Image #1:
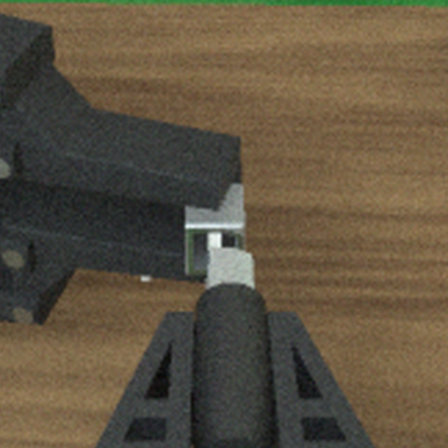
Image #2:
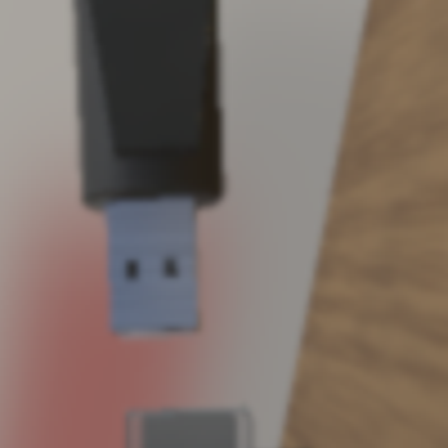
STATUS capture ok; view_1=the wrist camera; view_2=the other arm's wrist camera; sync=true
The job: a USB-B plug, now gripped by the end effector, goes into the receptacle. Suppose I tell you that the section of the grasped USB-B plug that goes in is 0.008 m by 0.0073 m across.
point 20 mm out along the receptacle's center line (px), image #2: [182, 191]
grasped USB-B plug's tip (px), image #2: [158, 334]
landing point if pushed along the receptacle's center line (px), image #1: [228, 239]
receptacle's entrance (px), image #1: [214, 251]
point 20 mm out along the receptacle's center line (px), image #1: [215, 328]
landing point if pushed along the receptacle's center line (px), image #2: [160, 412]
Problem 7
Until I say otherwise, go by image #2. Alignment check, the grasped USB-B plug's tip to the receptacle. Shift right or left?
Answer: right
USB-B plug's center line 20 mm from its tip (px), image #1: [231, 347]
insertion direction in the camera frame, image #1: [-0.01, -0.58, 0.81]
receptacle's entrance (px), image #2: [188, 410]
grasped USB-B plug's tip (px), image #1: [229, 265]
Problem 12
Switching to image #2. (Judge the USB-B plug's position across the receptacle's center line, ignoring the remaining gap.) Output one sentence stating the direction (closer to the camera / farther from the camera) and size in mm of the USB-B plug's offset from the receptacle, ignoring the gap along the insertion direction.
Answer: The USB-B plug is 2 mm farther from the camera.
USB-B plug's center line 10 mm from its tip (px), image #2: [154, 226]
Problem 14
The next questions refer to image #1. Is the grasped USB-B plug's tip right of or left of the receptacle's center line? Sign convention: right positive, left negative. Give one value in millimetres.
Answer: 3
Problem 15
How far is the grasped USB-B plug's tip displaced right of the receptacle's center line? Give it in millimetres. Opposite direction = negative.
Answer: 3
